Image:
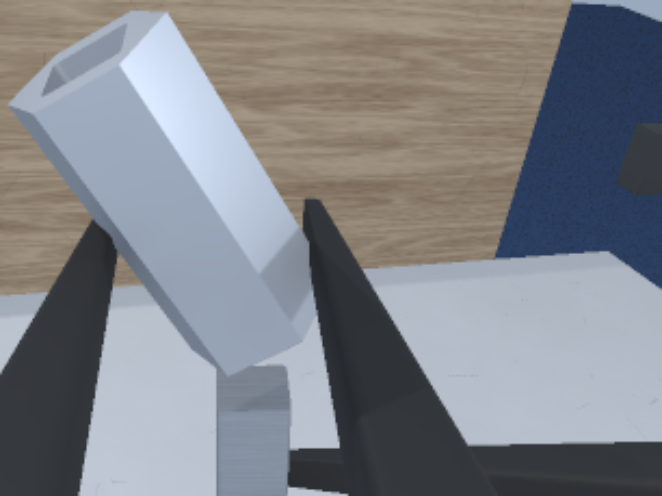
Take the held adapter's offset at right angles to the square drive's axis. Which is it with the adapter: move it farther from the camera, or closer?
Move it closer to the camera, 1.5 mm.
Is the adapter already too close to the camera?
No
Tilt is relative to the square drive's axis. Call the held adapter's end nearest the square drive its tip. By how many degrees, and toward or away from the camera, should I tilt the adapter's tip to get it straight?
4 degrees, toward the camera.
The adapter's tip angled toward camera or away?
away
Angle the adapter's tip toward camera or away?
toward
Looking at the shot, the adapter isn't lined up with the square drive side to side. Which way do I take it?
Left
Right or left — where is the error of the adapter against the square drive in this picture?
Right
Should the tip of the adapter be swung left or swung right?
It should be swung left.
